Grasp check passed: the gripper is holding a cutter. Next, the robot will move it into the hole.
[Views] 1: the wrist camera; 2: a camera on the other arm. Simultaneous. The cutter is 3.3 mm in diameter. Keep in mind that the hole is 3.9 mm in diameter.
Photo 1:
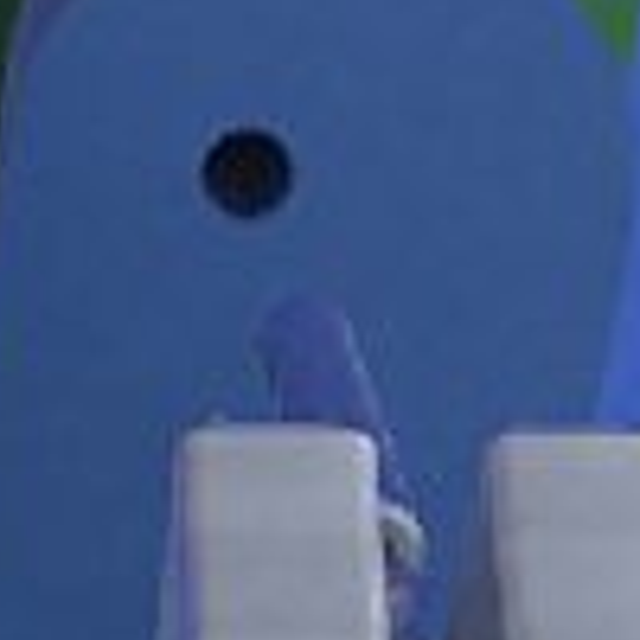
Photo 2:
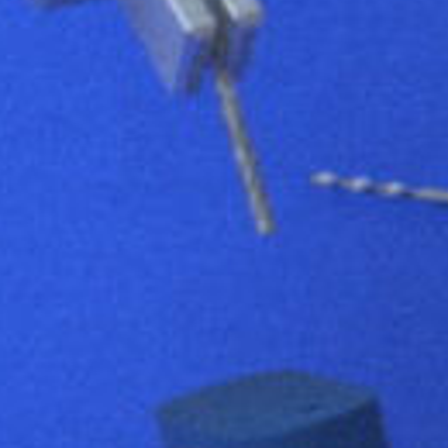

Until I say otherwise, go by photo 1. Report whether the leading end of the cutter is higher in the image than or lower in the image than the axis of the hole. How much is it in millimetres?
higher, 0.8 mm
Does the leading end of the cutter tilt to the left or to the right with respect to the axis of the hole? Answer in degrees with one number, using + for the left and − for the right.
1
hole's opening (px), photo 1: (246, 175)
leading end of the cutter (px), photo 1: (305, 337)
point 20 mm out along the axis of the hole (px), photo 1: (276, 293)
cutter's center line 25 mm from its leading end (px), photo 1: (381, 586)
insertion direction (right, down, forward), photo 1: [0.02, -0.33, 0.94]
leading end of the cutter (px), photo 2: (267, 234)
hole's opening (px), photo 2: (313, 407)
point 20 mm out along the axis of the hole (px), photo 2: (282, 289)
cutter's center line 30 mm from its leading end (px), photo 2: (214, 52)
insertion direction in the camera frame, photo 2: [0.23, 0.96, 0.18]
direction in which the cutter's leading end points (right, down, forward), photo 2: [0.26, 0.95, 0.17]
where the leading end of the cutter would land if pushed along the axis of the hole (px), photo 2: (313, 408)
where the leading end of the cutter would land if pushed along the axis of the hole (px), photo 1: (256, 156)
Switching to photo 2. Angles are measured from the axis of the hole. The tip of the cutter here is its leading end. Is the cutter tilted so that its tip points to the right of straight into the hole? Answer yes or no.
yes
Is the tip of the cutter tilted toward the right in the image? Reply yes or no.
yes
